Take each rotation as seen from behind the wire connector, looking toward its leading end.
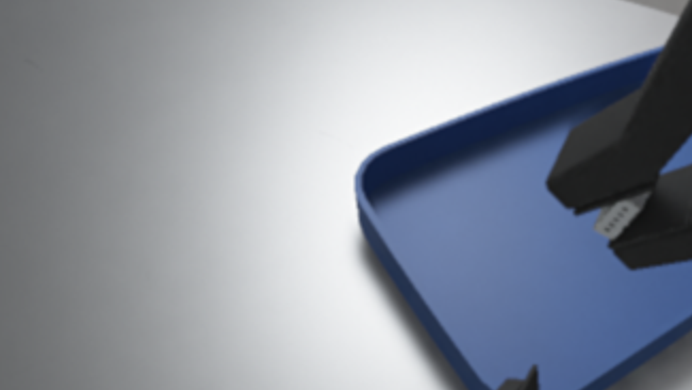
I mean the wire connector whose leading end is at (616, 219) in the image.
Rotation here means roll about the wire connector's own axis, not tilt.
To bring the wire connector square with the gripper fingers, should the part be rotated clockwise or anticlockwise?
Anticlockwise
